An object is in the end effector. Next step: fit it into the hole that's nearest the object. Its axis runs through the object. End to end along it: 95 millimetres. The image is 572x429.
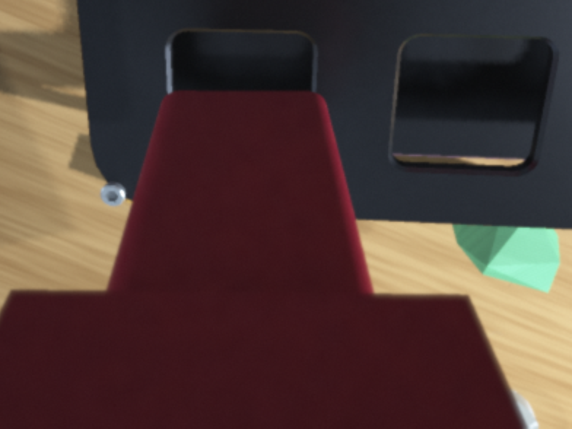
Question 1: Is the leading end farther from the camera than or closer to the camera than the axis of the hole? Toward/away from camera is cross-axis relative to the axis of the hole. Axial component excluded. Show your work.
Leading end at x=243, y=163, hole at x=240, y=100
Gap along the axis ≈ 27.8 mm
Pushed straight in, it lands at x=251, y=110
Its miss has a component of 8.1 px farther from the camera
Scale that way ≈ 3.57 px/mm
Offset = 8.1 / 3.57 = 2.3 mm
Final answer: farther
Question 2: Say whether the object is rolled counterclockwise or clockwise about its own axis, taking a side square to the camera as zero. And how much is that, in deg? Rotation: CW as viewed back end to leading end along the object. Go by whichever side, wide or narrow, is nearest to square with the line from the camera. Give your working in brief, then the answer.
Across its leading end, its midline runs from x=163, y=163 to x=323, y=164
Square to the camera, that would run from x=163, y=162 to x=323, y=165
So it's rolled about 1° counterclockwise
Final answer: counterclockwise, 1°
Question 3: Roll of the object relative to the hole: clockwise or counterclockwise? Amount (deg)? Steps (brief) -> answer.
Across its leading end, its midline runs from x=163, y=163 to x=323, y=164
Matched to the hole, that would run from x=163, y=163 to x=323, y=164
So it's rolled about 0°
Final answer: 0°
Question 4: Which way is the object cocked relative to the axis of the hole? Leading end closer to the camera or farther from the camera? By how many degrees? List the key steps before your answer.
If it were straight, the object would be seen about 30° from end-on
It's seen about 31° from end-on
Its back end leans 31 - 30 = 1° farther from the camera, so its leading end points closer to the camera
Final answer: closer, 1°
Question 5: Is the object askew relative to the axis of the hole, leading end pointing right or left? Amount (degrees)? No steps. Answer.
left, 4°
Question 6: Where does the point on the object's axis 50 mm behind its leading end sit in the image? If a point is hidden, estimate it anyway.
x=240, y=342
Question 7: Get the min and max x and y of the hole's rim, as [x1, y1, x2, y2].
[168, 31, 314, 165]
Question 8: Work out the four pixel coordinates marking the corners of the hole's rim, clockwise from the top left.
x=168, y=31, x=314, y=35, x=308, y=165, x=174, y=159
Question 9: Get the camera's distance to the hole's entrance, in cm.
16.4 cm
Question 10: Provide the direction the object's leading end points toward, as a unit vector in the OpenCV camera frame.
[0.02, -0.39, 0.92]
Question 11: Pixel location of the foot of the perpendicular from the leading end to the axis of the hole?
x=230, y=152
